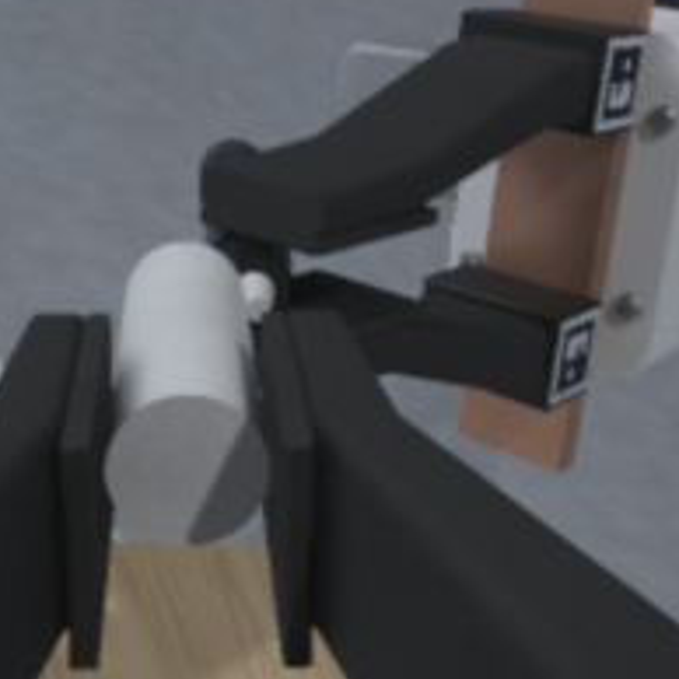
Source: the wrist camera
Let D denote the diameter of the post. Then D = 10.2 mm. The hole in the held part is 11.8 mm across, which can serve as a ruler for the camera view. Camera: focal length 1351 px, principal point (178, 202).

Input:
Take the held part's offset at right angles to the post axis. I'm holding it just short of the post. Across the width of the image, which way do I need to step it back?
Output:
To the right.
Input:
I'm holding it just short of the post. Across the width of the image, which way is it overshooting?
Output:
To the left.
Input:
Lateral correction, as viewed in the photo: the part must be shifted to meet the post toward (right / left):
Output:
Right
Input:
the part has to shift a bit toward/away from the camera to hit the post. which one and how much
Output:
away, 3 mm
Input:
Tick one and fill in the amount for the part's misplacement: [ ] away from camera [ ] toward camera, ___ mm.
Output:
Toward camera, 3 mm
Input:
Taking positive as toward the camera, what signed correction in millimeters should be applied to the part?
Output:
-3 mm
